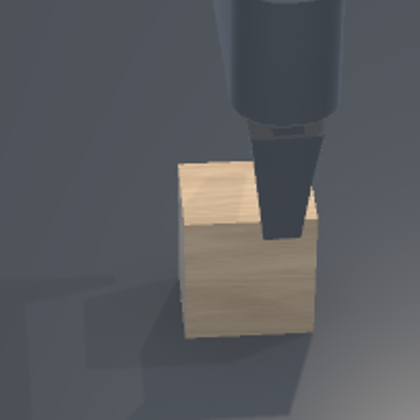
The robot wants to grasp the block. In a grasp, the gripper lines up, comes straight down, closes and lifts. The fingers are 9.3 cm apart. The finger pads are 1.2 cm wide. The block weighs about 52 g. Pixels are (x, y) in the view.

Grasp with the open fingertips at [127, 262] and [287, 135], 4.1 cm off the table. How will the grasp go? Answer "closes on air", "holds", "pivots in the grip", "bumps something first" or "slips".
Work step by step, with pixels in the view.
Way in: clear.
The fingers overlap it by 1.2 cm from their tips.
They meet a corner or a slope.
That's too steep for friction to hold.
Answer: slips
